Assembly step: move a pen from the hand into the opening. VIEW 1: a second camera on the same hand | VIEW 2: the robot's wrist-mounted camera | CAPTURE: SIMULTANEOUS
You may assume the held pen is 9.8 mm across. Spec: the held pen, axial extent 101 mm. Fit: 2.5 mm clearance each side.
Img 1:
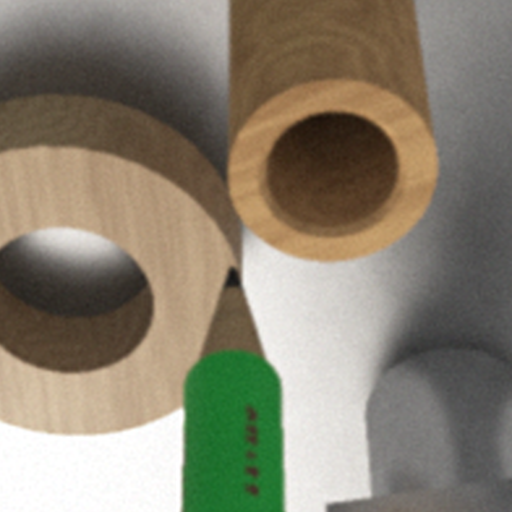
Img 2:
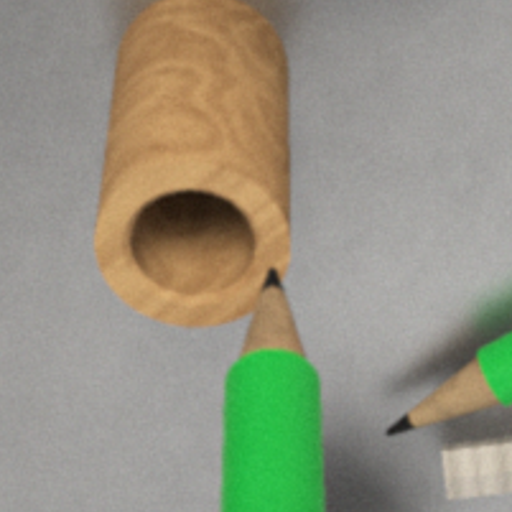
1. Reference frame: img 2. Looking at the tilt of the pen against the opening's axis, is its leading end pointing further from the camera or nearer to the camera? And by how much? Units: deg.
0°
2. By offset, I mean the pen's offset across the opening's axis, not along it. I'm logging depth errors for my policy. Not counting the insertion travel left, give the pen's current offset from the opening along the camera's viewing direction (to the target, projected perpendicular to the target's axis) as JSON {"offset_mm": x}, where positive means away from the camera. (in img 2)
{"offset_mm": -6.9}
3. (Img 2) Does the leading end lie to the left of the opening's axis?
no
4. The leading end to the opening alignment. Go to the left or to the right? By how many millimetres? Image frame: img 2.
left, 9.1 mm
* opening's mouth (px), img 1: (332,175)
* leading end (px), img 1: (232,270)
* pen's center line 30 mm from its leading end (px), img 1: (233,461)
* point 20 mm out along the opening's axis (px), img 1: (340,285)
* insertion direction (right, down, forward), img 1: [0.00, -0.74, 0.67]
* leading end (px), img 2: (272,270)
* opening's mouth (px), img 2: (192,248)
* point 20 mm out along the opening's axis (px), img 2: (186,357)
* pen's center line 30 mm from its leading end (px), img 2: (272,457)
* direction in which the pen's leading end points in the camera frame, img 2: [0.00, -0.74, 0.67]
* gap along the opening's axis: 13.2 mm
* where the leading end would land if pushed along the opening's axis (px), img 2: (272,201)
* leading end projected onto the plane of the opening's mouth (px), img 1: (232,198)
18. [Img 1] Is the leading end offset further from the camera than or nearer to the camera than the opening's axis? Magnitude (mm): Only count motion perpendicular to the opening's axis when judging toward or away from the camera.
further, 2.5 mm
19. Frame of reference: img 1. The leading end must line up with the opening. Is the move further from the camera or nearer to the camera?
nearer
